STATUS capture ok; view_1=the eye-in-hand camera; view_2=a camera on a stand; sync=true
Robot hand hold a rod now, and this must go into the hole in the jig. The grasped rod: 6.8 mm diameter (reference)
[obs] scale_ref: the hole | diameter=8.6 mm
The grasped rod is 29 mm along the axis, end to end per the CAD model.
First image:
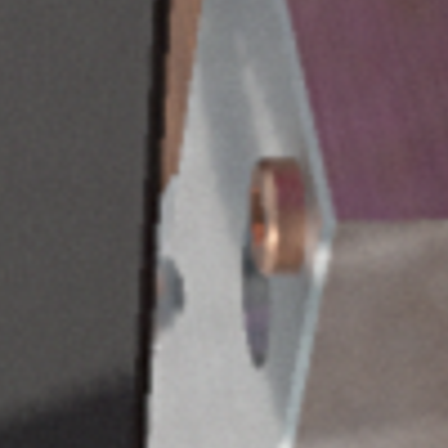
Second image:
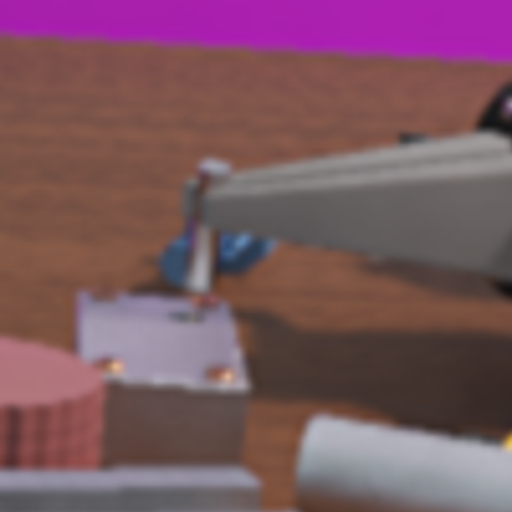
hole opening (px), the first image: (255,291)
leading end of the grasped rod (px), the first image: (183,288)
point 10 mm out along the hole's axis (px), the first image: (74,293)
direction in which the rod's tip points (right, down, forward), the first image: [0.99, -0.13, -0.05]
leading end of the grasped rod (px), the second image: (198,294)
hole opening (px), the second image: (185,317)
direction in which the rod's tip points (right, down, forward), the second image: [-0.11, 0.96, 0.25]
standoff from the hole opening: 4.7 mm
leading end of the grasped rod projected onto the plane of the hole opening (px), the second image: (196,314)
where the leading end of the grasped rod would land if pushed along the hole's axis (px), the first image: (270,287)

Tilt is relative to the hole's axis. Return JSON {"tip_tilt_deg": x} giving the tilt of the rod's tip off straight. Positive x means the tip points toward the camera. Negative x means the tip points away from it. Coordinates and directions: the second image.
{"tip_tilt_deg": -6}

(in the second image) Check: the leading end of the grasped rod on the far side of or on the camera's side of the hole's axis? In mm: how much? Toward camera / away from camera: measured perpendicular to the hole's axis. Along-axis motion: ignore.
far side, 3.5 mm

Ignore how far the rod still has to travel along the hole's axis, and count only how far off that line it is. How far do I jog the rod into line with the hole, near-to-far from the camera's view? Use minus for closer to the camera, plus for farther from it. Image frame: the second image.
-3.5 mm

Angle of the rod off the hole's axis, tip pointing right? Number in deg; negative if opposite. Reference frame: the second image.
-3

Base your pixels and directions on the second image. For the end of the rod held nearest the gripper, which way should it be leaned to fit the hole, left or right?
left
